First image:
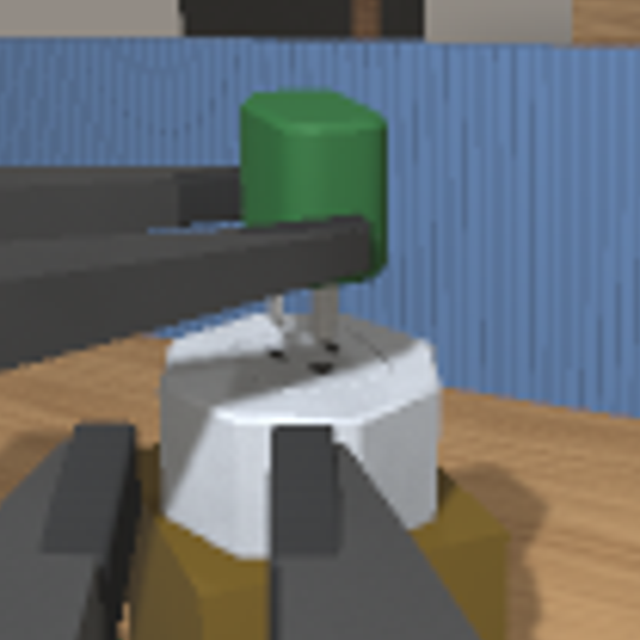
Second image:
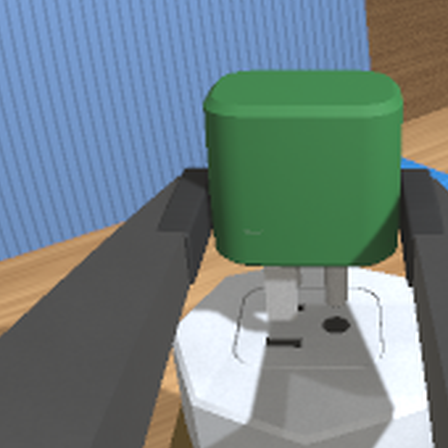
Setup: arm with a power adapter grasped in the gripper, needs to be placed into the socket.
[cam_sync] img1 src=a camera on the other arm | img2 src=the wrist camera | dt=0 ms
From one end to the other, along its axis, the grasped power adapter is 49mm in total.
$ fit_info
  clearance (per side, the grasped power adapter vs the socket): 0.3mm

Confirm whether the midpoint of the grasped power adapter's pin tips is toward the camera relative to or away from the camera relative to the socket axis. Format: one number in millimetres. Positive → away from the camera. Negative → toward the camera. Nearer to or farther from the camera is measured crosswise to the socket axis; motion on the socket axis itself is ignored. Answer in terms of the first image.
-0.1

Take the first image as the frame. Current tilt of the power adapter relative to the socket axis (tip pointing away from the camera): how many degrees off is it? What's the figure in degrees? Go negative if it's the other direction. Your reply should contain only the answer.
0
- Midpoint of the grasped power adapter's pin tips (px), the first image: (312, 330)
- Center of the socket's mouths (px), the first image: (312, 358)
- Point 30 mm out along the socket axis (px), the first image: (312, 225)
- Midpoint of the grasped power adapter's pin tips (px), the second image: (308, 301)
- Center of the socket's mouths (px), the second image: (309, 324)
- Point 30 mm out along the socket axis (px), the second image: (305, 208)
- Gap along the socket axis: 6.6 mm
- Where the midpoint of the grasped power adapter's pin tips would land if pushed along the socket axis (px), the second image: (309, 324)
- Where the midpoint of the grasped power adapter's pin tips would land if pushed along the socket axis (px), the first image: (312, 358)
